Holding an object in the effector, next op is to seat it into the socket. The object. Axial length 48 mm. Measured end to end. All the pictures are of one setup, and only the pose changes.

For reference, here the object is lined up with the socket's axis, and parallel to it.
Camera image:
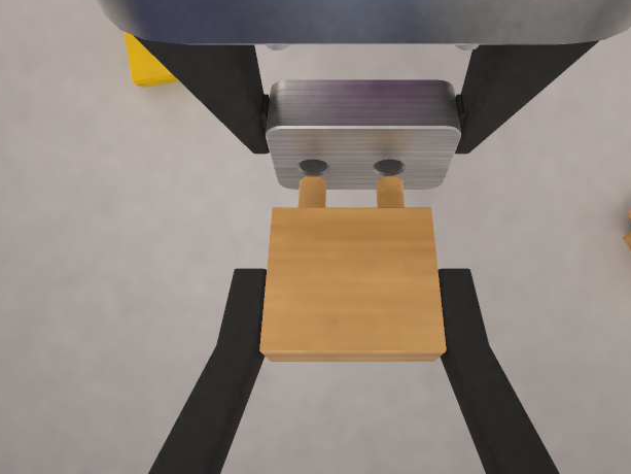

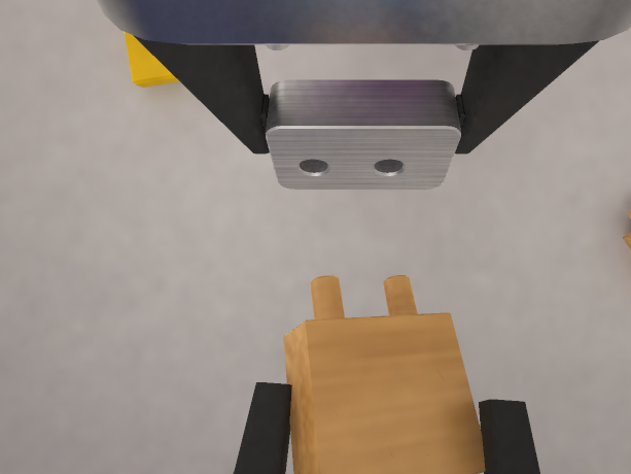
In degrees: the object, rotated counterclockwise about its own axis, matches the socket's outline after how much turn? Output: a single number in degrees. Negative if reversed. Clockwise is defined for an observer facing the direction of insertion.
+25.2
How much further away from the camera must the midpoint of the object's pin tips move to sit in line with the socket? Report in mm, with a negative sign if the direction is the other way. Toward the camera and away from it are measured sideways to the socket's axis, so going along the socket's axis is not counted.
-7
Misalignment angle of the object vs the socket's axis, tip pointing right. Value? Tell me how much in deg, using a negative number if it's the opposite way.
-8.5
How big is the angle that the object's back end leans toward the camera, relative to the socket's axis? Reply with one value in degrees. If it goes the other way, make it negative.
-0.4
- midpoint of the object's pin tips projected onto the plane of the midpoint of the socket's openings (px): (359, 179)
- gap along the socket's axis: 31 mm

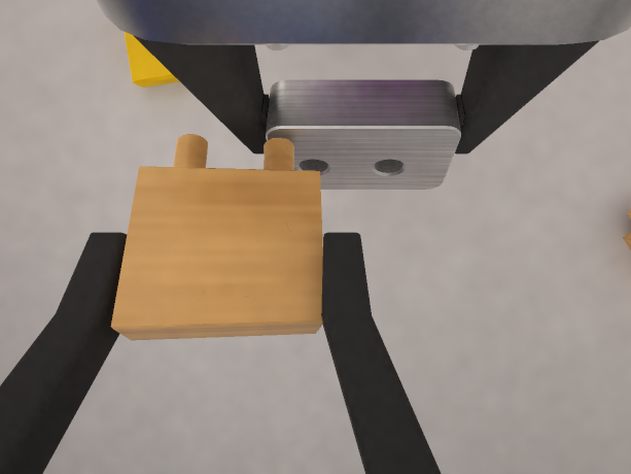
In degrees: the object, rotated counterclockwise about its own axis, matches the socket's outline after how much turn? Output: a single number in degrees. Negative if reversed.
+9.6
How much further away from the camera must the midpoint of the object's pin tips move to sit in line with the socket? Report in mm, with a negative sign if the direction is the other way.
+12
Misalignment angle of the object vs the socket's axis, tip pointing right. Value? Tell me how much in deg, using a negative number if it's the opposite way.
-3.6
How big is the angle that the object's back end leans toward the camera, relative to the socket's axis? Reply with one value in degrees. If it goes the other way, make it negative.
-1.7
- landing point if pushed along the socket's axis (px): (237, 138)
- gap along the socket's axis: 1 mm

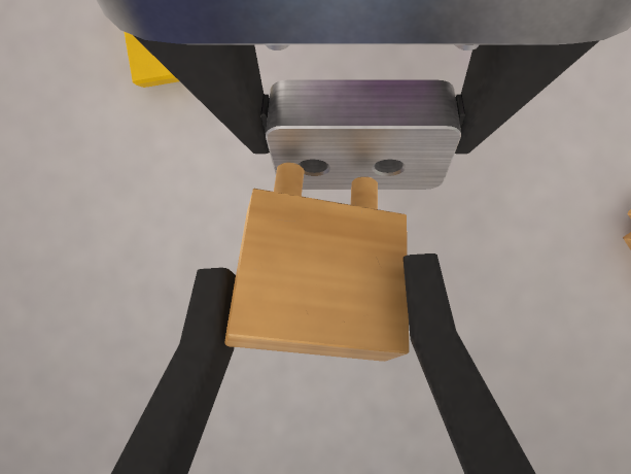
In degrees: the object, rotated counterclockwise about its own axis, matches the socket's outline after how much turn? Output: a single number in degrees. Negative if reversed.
+16.4
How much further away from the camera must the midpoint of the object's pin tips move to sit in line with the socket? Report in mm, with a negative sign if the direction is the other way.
+1
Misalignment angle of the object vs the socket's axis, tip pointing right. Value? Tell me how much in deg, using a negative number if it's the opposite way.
+2.8
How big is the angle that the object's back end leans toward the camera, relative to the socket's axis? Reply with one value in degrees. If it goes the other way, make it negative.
-0.1
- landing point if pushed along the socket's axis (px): (328, 166)
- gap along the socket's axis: 3 mm

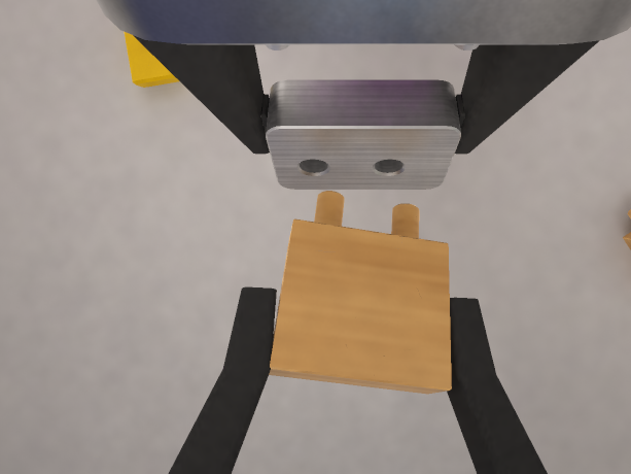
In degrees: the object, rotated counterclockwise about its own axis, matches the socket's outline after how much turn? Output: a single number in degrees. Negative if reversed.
+10.4
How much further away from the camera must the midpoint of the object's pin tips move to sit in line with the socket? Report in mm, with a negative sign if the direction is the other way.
-3
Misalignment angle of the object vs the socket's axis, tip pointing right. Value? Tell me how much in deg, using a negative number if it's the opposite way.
+5.3
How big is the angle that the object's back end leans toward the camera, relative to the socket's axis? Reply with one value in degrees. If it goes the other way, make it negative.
0.0
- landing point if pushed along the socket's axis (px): (368, 172)
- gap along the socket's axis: 10 mm

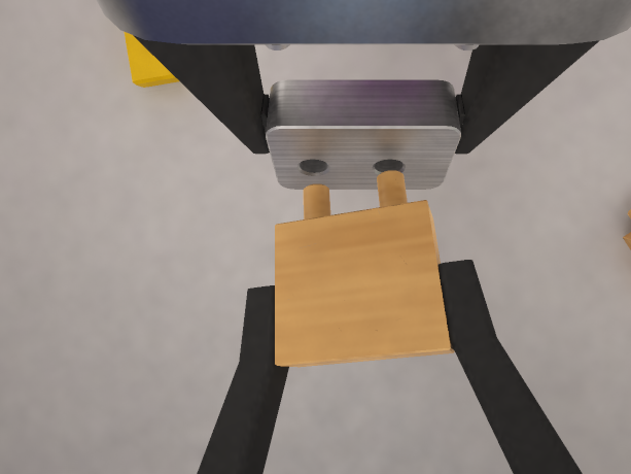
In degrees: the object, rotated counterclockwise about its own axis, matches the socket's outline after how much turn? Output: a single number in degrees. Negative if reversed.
-15.7
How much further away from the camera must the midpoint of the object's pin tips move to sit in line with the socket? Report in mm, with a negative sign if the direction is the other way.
0
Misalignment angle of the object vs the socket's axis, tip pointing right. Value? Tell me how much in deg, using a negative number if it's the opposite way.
-3.9
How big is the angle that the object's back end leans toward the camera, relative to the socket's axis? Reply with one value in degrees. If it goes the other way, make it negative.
-4.5
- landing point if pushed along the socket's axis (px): (352, 168)
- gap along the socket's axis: 5 mm

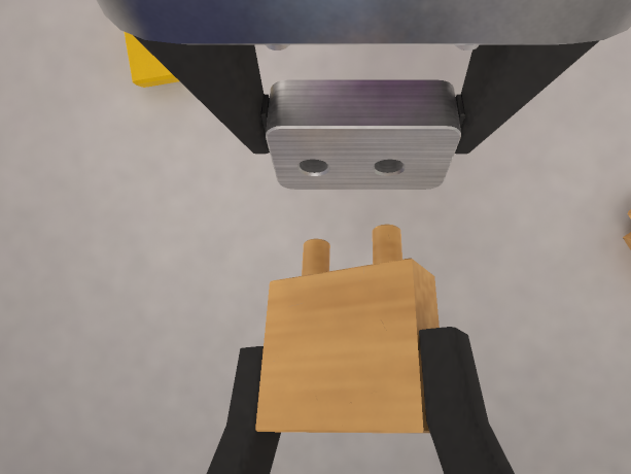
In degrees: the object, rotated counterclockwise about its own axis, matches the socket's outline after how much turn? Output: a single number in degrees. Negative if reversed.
-29.1
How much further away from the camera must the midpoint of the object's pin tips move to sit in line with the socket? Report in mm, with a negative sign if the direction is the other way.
-4
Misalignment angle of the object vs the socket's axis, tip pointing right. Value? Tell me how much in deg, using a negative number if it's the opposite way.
+0.6
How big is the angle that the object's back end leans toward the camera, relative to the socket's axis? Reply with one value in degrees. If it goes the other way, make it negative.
+0.1
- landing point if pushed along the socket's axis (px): (350, 174)
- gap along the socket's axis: 20 mm

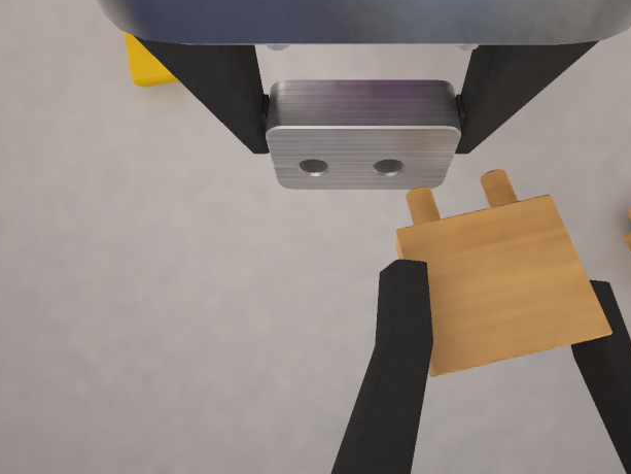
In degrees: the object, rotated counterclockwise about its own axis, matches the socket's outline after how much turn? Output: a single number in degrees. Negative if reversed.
-5.6
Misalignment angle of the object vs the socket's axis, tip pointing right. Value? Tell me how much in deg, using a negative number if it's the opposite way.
-11.2
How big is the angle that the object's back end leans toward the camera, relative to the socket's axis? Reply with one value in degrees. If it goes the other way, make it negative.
-4.7
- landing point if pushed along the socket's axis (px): (452, 167)
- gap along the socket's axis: 5 mm
